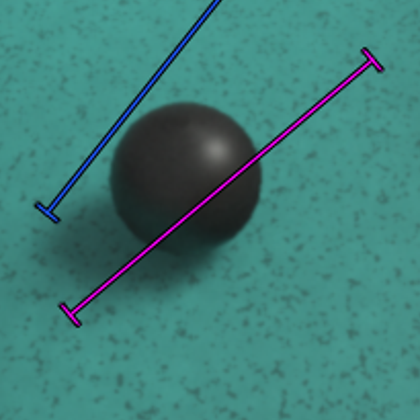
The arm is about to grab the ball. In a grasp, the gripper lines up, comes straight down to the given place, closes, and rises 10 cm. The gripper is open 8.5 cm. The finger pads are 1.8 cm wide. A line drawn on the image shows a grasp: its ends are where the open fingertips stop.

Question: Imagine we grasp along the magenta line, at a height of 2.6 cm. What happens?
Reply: It slips out of the fingers as they lift.
